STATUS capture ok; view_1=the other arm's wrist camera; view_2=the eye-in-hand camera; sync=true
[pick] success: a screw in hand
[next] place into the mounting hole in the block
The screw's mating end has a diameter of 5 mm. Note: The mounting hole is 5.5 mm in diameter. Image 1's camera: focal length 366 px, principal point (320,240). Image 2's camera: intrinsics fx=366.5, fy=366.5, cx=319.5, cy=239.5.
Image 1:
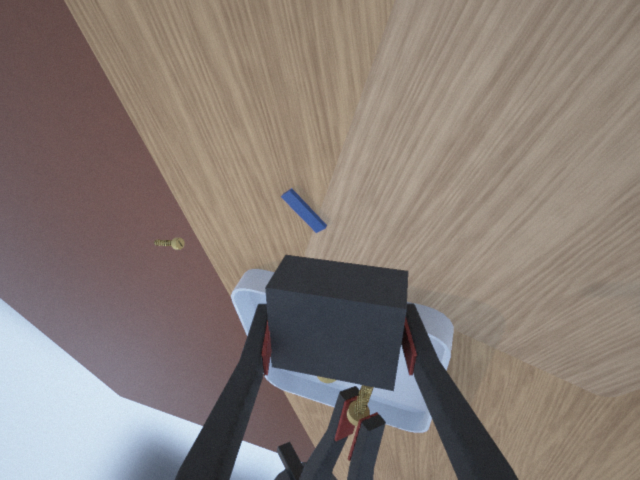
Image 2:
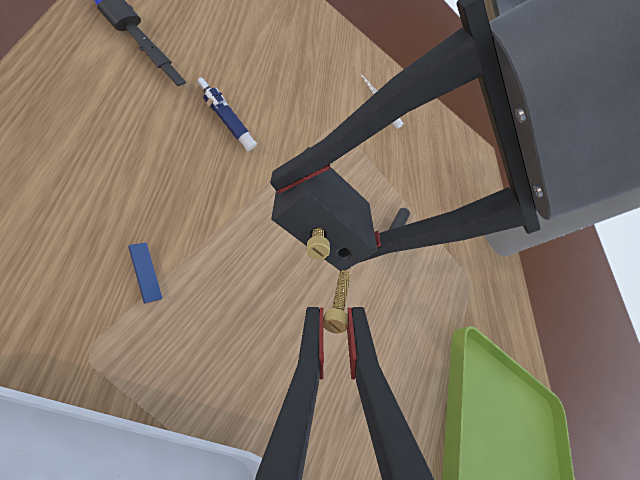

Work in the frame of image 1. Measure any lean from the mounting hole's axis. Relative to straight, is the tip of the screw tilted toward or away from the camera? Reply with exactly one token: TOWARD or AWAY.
TOWARD

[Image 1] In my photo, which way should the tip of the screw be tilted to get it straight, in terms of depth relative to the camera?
Away from the camera

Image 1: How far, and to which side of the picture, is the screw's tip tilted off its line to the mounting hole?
7° to the right

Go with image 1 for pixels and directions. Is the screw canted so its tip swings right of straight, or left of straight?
Right

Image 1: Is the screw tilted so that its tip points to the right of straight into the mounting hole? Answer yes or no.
yes
